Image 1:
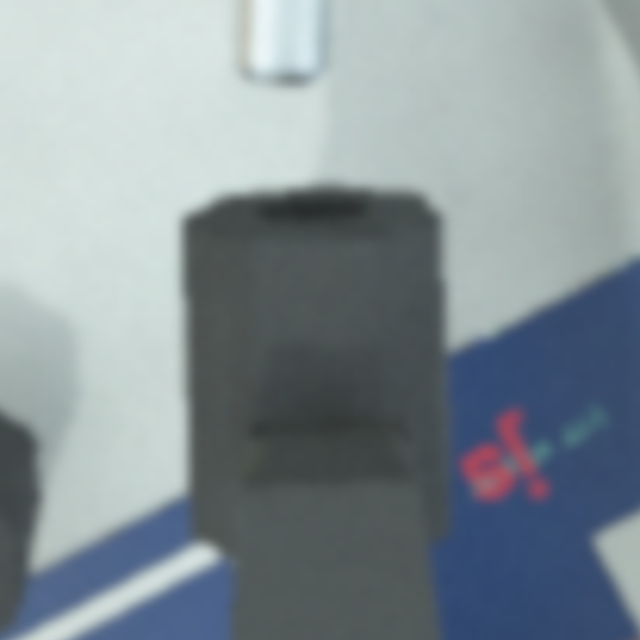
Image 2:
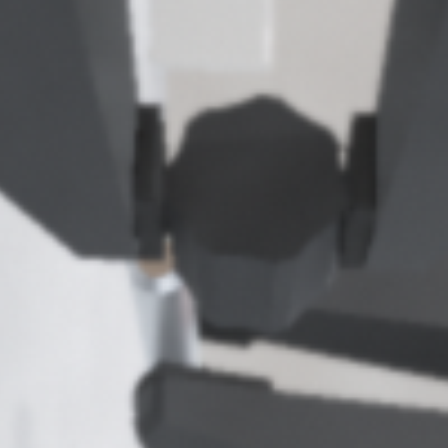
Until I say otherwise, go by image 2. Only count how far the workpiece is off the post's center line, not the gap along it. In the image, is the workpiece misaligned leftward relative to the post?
No

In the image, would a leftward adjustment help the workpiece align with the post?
Yes

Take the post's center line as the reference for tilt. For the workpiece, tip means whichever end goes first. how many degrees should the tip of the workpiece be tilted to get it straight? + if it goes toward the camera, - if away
+4°

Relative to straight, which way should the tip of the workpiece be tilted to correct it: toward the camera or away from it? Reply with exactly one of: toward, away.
toward

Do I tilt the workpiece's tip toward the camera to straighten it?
Yes.

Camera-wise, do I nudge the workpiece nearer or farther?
farther

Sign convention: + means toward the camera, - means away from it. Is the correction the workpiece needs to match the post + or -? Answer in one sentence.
The correction is -.
